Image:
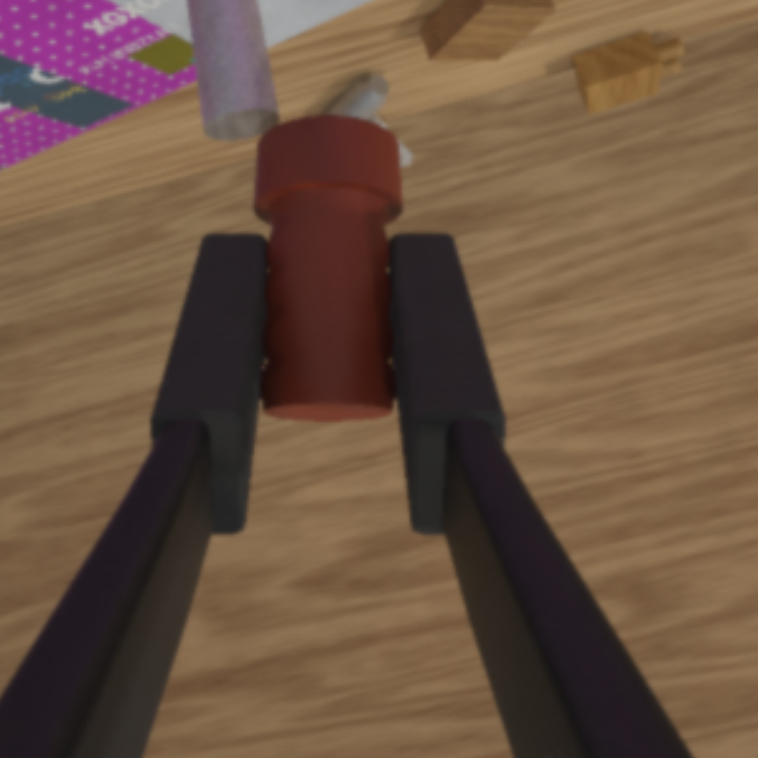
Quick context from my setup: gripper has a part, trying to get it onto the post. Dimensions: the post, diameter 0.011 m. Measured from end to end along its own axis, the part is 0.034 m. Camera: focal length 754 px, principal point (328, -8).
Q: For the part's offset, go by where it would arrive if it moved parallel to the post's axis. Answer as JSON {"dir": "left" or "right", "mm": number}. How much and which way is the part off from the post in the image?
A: {"dir": "right", "mm": 11}
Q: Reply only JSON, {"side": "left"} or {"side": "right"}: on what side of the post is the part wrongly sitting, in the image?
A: {"side": "right"}
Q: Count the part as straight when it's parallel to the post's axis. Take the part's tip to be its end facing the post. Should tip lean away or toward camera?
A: toward
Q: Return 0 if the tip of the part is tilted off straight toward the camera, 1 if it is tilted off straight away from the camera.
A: 1
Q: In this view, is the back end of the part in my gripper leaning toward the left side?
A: Yes
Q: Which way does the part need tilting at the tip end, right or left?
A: Left
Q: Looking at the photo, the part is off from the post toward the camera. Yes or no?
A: No
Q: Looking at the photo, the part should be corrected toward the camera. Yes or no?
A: Yes
